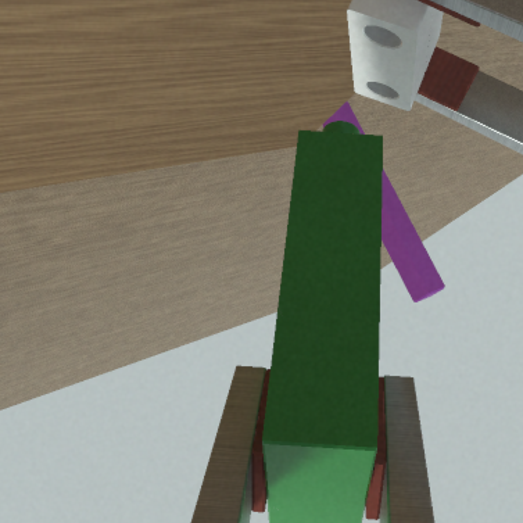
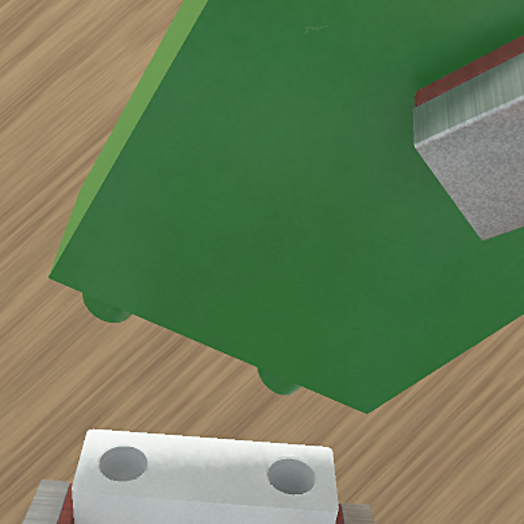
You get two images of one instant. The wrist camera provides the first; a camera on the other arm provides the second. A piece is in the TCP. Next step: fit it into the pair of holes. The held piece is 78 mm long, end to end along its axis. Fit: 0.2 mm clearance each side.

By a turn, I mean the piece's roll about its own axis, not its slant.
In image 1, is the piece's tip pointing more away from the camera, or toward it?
Away
